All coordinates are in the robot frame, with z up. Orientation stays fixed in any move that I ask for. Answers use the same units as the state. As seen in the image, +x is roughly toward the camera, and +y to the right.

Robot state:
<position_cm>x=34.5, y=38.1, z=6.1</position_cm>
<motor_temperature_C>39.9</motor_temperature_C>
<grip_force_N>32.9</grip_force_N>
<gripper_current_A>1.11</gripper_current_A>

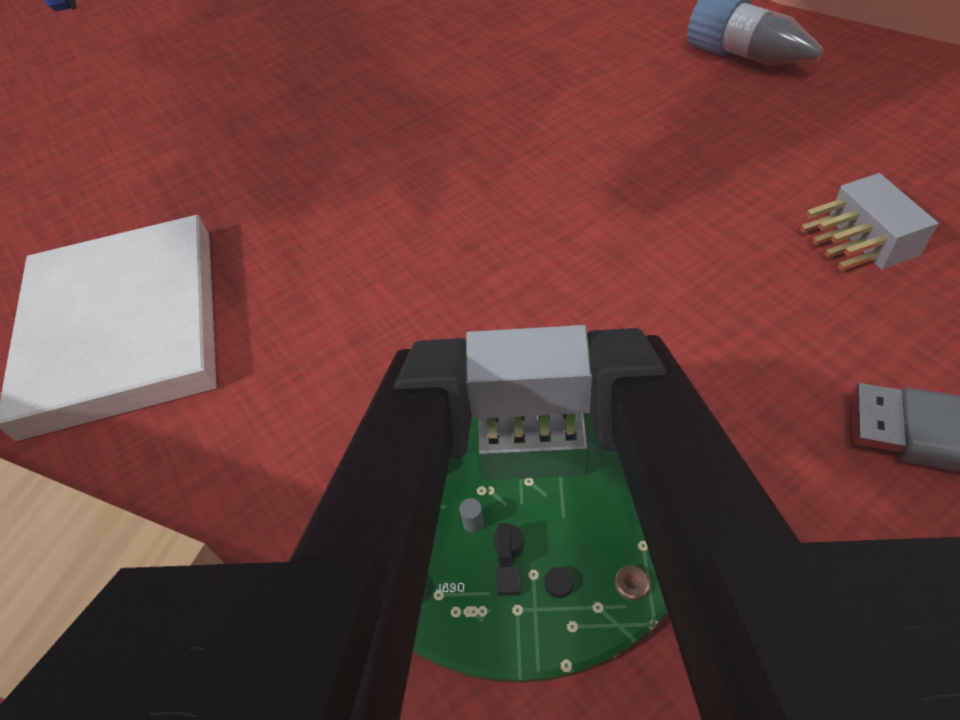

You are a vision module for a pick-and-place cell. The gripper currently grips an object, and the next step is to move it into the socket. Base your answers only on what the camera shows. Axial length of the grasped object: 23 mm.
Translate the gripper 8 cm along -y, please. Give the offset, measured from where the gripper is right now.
x=0.0, y=-8.0, z=0.0
